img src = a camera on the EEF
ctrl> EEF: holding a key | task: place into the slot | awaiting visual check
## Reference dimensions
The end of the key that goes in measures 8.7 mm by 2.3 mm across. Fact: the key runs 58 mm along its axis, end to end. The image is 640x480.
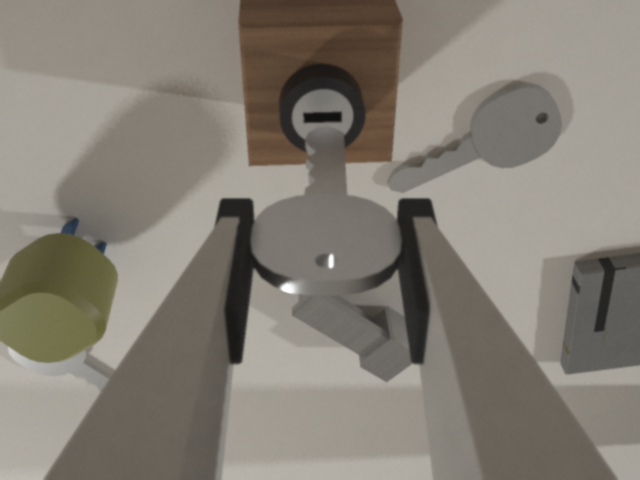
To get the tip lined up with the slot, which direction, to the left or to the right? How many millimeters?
0.0 mm

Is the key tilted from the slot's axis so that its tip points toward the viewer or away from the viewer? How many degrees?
away, 3°

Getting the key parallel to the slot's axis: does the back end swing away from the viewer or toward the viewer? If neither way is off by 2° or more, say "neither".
away

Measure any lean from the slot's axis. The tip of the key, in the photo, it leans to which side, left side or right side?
right

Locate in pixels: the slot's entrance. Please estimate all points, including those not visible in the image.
[322, 117]

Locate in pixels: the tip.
[324, 130]

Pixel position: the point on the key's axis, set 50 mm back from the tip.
[326, 260]

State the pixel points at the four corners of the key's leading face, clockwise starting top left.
[318, 126], [330, 126], [330, 135], [318, 135]

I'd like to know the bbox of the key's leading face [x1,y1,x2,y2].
[318, 126, 330, 135]

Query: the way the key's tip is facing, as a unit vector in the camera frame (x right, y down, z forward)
[0.00, -0.59, 0.80]

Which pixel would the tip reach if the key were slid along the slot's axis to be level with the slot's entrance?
[322, 117]
